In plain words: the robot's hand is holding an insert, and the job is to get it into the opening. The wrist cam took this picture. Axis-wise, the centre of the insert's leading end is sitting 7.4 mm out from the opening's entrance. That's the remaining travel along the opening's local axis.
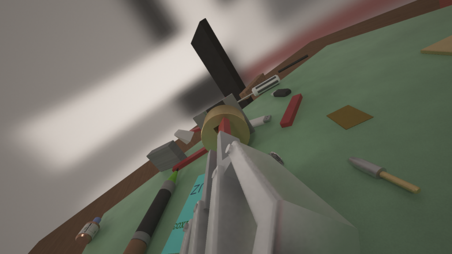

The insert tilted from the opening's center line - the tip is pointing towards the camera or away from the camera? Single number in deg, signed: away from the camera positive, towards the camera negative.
0
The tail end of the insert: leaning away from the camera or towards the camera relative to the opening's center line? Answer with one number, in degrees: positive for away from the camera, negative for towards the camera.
0
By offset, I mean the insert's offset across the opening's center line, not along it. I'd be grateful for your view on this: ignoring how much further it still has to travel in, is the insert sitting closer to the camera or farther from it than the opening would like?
closer
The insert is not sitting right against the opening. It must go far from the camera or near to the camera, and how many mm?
Far from the camera, by 9.5 mm.
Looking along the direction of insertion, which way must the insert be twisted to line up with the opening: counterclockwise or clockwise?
clockwise
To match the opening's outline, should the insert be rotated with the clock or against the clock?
with
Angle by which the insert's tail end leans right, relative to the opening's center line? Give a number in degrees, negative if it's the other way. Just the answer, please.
-1
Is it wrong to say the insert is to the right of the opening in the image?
No
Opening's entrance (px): (219, 128)
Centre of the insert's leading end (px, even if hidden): (223, 122)
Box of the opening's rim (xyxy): [213, 122, 226, 133]
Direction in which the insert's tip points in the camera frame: [-0.01, -0.36, 0.93]
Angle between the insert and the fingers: 1 degree
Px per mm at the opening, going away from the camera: 0.8
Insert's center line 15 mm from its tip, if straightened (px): (224, 127)
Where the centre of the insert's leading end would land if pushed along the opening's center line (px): (223, 120)
